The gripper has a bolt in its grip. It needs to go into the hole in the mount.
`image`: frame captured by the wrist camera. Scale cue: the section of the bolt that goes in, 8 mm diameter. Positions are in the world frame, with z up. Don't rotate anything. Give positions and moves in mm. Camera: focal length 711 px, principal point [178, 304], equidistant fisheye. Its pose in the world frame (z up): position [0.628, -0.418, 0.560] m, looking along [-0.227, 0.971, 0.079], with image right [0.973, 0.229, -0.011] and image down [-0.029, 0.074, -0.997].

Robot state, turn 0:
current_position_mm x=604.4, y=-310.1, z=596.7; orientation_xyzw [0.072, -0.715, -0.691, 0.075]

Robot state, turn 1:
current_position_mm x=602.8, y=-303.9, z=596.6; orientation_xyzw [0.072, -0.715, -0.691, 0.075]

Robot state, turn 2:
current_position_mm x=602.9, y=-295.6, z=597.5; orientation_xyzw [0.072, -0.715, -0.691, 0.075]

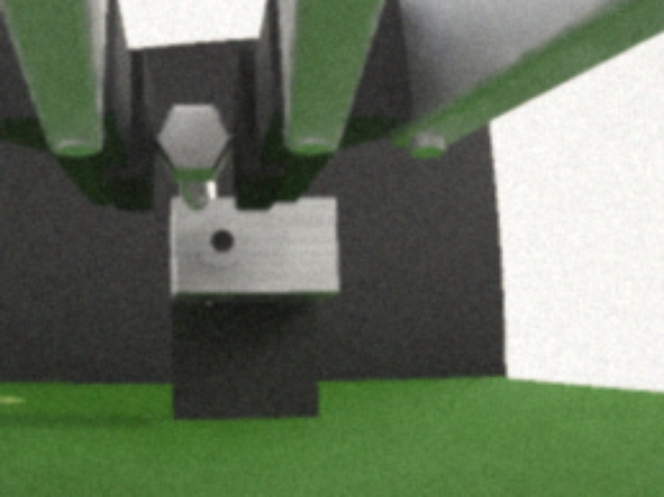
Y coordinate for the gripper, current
-295.6
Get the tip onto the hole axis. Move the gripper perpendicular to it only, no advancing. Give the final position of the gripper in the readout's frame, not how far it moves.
x=615.8, y=-292.2, z=601.2
